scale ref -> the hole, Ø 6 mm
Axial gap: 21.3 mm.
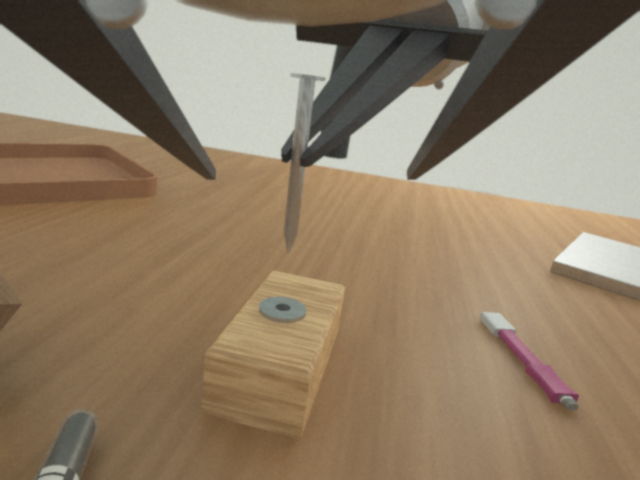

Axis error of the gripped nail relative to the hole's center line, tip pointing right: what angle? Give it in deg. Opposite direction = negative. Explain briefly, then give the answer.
Tip at (288, 253)
50 mm back along its center line: (304, 111)
If it were straight, that would be at (305, 111)
The difference has a component of 2.0 px left
At about 3.03 px/mm, that's 2.0 / 3.03 = 0.7 mm
Its back end leans asin(0.7 / 50) = 1° that way, so its tip points right
Answer: 1

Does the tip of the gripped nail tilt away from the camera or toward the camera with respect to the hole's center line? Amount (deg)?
toward, 3°

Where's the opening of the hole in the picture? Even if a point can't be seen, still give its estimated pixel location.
(282, 307)

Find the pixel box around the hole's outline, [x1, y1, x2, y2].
[275, 303, 290, 311]

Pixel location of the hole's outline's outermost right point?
(290, 308)

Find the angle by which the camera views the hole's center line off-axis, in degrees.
63°

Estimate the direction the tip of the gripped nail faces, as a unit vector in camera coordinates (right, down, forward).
[-0.12, 0.95, 0.29]

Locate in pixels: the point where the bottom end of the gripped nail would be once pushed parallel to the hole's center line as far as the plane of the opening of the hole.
(281, 305)
